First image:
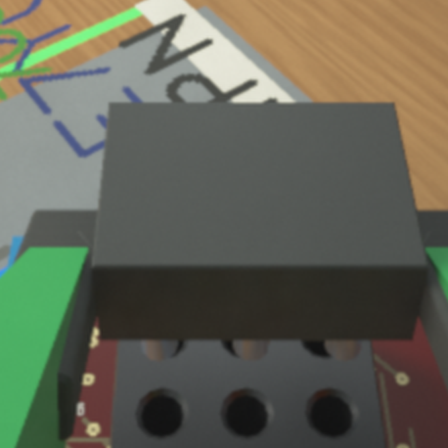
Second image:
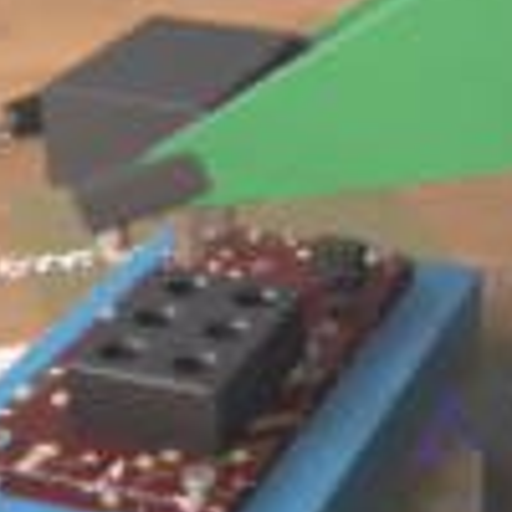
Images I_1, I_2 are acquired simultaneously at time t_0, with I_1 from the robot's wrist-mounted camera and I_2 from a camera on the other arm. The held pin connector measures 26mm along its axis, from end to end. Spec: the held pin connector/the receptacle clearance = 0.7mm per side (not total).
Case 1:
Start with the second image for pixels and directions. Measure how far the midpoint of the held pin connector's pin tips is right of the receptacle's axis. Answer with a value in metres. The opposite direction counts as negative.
-0.0002
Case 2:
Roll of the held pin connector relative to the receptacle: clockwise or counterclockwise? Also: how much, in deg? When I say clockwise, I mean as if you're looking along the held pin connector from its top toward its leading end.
0°
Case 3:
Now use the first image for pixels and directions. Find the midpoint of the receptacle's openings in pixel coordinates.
(245,373)
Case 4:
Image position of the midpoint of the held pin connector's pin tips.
(249,303)
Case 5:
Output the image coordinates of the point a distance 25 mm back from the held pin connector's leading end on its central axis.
(255,183)
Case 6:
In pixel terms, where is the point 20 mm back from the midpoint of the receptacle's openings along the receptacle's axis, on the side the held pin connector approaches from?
(249,293)
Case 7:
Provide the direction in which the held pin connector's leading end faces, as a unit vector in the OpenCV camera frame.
[0.00, 0.79, 0.62]
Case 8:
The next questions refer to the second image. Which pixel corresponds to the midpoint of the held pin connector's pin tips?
(184,222)
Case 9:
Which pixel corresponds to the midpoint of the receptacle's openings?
(189,323)
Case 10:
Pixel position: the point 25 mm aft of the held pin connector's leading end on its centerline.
(177,65)
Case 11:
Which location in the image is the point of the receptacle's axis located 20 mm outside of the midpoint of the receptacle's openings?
(184,206)
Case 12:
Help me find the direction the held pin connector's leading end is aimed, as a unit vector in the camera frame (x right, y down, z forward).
[-0.04, 0.87, 0.49]
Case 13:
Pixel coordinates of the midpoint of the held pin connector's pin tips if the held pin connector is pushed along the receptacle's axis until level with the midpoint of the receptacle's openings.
(188,322)
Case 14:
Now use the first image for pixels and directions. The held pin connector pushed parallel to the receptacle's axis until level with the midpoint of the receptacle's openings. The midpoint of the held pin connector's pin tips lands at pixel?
(246,371)
